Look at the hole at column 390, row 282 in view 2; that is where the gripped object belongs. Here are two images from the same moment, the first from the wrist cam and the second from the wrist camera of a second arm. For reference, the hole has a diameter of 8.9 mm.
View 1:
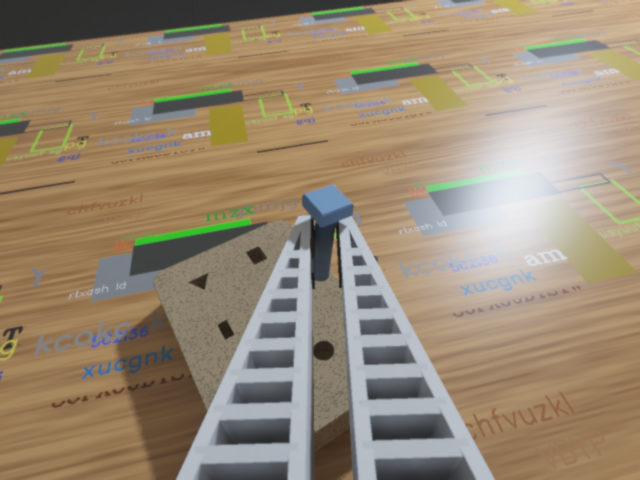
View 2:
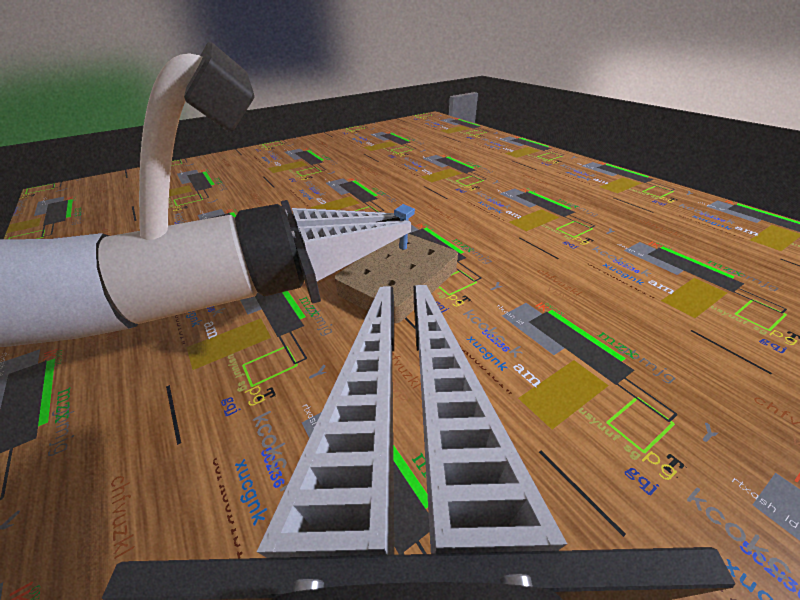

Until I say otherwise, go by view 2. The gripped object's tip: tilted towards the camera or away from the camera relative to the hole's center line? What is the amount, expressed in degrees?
away, 6 degrees
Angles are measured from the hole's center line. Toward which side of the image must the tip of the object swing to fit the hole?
Right
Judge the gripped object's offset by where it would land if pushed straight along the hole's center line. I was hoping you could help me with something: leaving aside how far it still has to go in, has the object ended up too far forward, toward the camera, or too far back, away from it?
back
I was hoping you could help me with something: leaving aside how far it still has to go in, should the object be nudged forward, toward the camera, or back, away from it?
forward
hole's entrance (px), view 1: x=323, y=350
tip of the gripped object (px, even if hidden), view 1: x=320, y=275
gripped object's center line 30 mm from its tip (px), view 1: x=326, y=215
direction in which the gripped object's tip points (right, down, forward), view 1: [-0.07, 0.70, 0.72]
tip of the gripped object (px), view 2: x=403, y=248
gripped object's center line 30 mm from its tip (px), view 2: x=404, y=216
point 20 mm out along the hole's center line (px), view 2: x=389, y=264
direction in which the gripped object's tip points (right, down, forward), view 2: [-0.02, 0.68, 0.73]
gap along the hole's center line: 32.9 mm
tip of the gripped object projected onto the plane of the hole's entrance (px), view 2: x=403, y=279
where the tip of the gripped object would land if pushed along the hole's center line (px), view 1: x=323, y=324
